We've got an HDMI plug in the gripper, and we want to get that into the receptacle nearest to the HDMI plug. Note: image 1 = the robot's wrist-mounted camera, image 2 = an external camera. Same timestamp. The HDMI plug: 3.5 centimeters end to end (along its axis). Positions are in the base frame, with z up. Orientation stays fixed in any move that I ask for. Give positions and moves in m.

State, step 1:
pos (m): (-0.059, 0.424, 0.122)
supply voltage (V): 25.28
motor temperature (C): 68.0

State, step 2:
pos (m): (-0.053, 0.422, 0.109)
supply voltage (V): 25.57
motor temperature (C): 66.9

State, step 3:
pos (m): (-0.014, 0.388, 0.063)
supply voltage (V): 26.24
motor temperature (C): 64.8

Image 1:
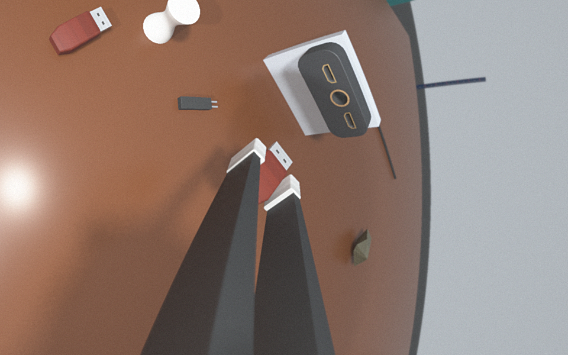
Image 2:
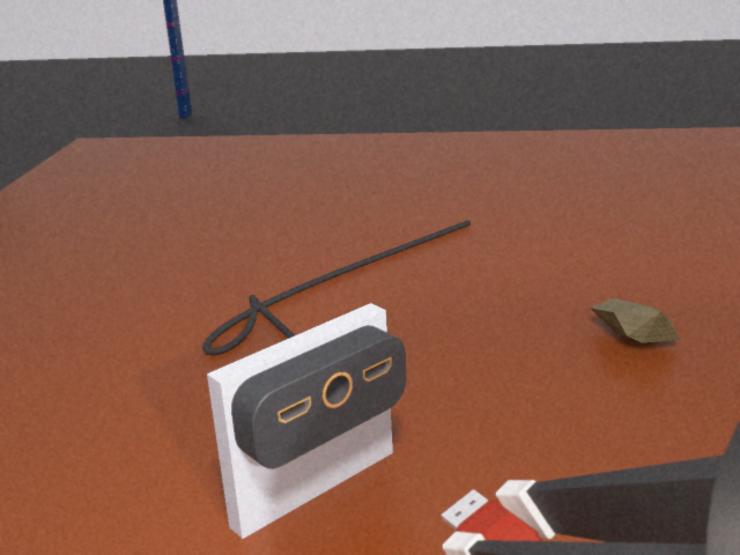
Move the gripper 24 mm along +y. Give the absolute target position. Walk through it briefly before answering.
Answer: Now at (-0.014, 0.388, 0.063)
Move by (0.000, 0.024, 0.000)
x: -0.014 + 0.000 = -0.014
y: 0.388 + 0.024 = 0.412
z: 0.063 + 0.000 = 0.063
Answer: (-0.014, 0.412, 0.063)
